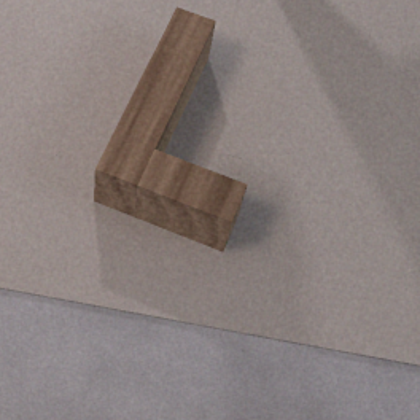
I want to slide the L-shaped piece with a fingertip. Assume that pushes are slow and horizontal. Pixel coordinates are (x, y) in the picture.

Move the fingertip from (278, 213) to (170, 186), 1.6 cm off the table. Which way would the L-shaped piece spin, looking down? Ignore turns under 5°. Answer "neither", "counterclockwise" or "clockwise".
clockwise
